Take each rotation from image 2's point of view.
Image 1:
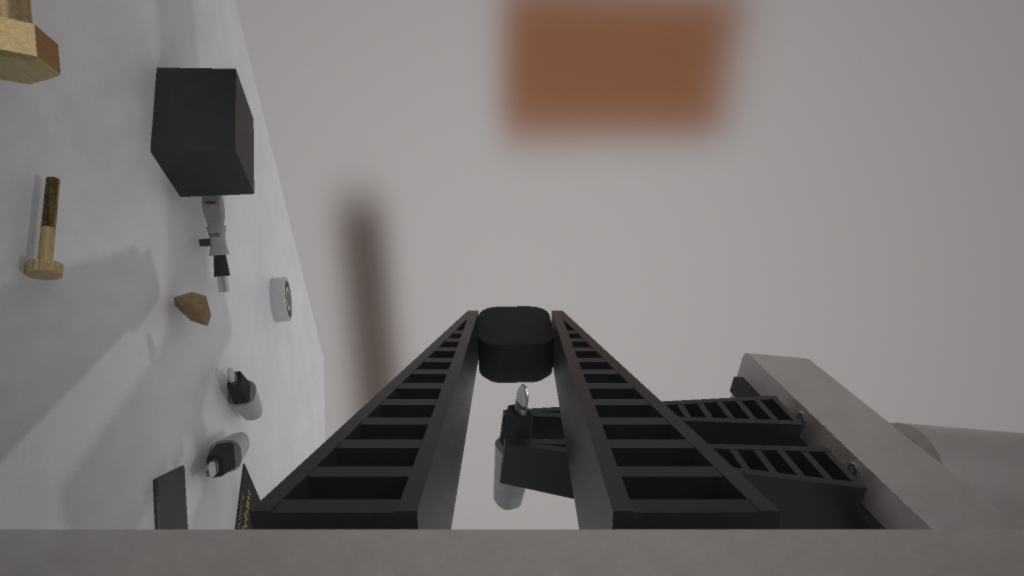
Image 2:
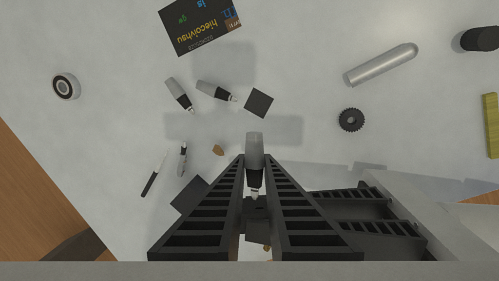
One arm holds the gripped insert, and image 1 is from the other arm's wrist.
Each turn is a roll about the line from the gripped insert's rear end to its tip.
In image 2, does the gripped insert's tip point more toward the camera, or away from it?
away

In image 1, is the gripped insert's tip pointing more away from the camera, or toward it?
toward

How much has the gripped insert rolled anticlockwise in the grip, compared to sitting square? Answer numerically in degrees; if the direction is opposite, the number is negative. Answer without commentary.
-26.8
